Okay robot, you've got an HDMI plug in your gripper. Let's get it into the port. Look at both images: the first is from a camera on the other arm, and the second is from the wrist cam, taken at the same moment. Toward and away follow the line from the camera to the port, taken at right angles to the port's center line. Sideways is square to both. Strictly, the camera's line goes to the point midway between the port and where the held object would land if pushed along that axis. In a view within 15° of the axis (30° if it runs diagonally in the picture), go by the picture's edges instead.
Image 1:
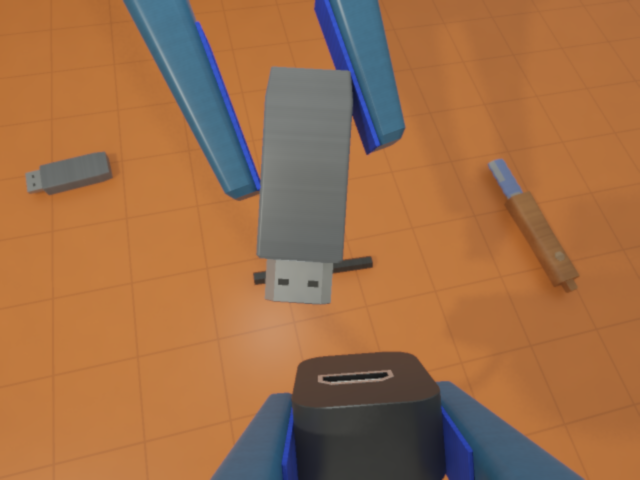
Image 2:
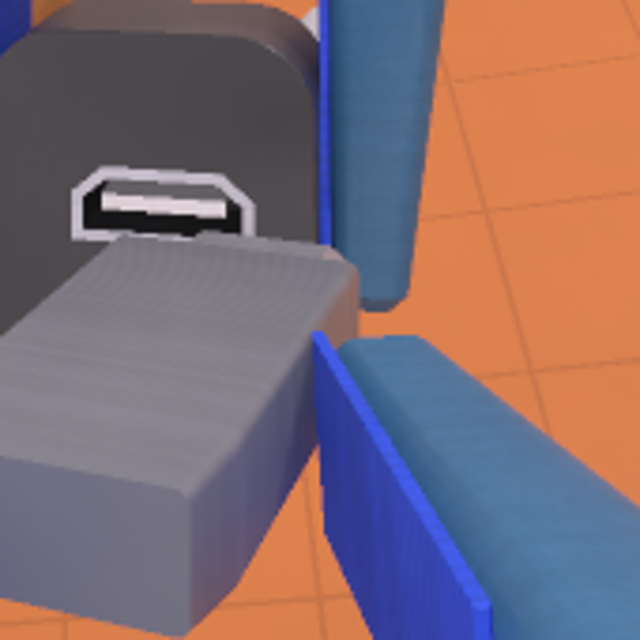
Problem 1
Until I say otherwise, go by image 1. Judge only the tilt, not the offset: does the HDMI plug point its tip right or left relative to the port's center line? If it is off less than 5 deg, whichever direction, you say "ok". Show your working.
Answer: Tip at (297, 301)
30 mm back along its center line: (306, 159)
If it were straight, that would be at (286, 160)
The difference has a component of 19.8 px right
At about 4.75 px/mm, that's 19.8 / 4.75 = 4.2 mm
Its tail end leans asin(4.2 / 30) = 8° that way, so its tip points left
=> Left
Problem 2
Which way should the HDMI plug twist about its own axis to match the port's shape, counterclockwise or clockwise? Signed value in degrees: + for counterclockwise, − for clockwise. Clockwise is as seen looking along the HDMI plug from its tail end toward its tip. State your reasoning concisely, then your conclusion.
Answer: Across its tip, its midline runs from (264, 299) to (330, 303)
Matched to the port, that would run from (264, 299) to (330, 303)
So it's rolled about 0°
=> 0
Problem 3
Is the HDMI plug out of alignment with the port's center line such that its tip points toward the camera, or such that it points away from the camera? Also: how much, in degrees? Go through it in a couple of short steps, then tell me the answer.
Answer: Tip at (297, 301)
30 mm back along its center line: (306, 159)
If it were straight, that would be at (286, 160)
The difference has a component of 0.4 px toward the camera
At about 0.8 px/mm, that's 0.4 / 0.8 = 0.5 mm
Its tail end leans asin(0.5 / 30) = 1° that way, so its tip points away from the camera
=> Away, 1 deg
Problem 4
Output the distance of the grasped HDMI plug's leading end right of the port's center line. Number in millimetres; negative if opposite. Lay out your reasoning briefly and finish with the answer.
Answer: Tip at (297, 301), port at (355, 377)
Gap along the axis ≈ 17.6 mm
Pushed straight in, it lands at (304, 383)
Its miss has a component of 51.7 px left
Scale that way ≈ 4.67 px/mm
Offset = 51.7 / 4.67 = 11.1 mm
=> -11.1
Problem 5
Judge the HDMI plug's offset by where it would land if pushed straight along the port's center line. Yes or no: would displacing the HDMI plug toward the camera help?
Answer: No
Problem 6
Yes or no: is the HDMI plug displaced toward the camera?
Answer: Yes
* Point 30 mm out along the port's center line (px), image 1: (344, 239)
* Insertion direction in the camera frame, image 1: [0.08, 1.00, 0.02]
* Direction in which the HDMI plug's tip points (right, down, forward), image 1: [-0.06, 1.00, 0.04]
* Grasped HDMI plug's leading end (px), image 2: (266, 266)
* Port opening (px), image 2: (161, 208)
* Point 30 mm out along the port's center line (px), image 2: (92, 330)
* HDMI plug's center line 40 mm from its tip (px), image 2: (89, 475)
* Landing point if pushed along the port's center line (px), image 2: (288, 200)
